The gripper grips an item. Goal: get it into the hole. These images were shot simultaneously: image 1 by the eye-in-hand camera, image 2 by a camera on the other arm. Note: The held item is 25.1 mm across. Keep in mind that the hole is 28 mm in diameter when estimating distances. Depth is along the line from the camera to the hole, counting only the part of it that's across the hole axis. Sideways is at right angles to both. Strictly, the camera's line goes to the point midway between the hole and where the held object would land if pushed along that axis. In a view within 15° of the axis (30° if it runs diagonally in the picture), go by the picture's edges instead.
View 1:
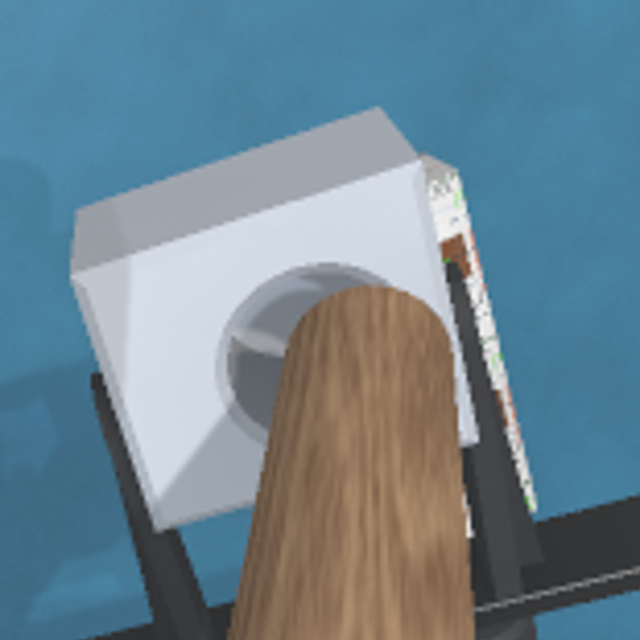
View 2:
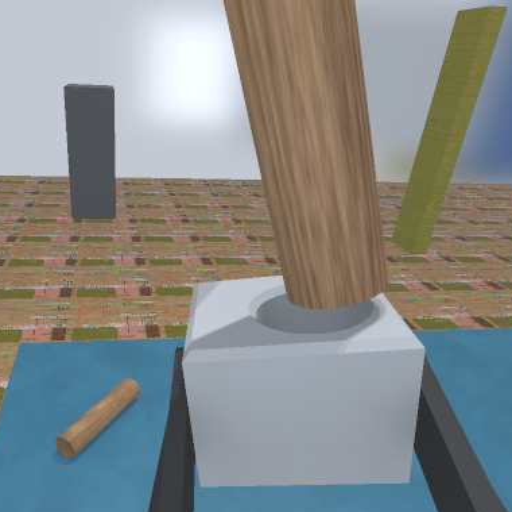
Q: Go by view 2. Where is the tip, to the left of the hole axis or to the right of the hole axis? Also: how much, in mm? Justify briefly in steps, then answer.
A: Tip at (335,287), hole at (308,305)
Gap along the axis ≈ 4.8 mm
Pushed straight in, it lands at (335,304)
Its miss has a component of 27.0 px right
Scale that way ≈ 3.95 px/mm
Offset = 27.0 / 3.95 = 6.8 mm
=> 6.8 mm right
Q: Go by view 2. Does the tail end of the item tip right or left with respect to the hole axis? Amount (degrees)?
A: 9° left
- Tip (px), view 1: (367,365)
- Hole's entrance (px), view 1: (318,363)
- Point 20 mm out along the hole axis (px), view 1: (334,412)
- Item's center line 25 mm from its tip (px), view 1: (363,431)
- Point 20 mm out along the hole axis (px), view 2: (308,232)
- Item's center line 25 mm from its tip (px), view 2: (319,192)
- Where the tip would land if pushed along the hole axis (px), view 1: (362,354)
